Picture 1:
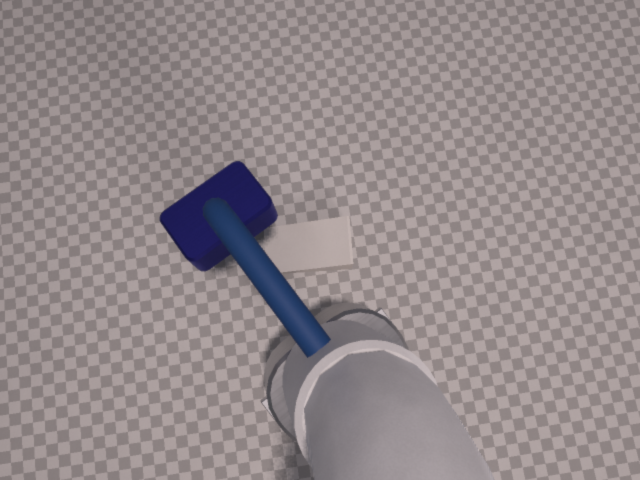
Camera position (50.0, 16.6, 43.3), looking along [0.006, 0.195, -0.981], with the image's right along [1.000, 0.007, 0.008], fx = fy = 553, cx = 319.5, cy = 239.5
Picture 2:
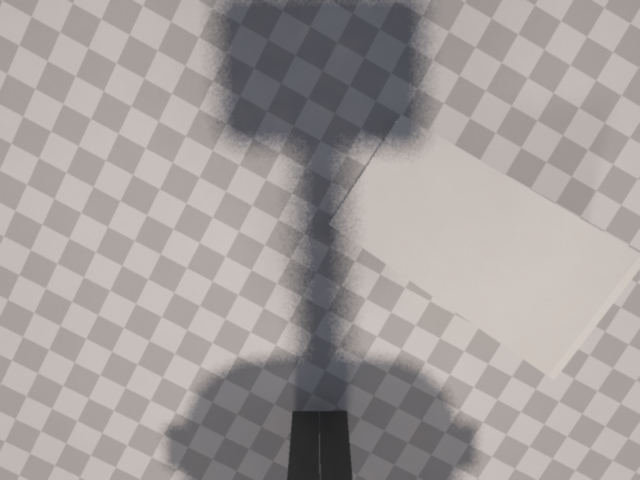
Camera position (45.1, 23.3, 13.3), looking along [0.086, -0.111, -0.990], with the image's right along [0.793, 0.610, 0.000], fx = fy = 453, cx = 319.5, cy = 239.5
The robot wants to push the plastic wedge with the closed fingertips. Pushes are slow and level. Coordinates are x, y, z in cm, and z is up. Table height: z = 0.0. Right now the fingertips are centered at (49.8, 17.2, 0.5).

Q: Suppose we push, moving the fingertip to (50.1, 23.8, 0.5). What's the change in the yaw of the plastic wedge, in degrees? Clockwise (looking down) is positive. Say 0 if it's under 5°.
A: 0
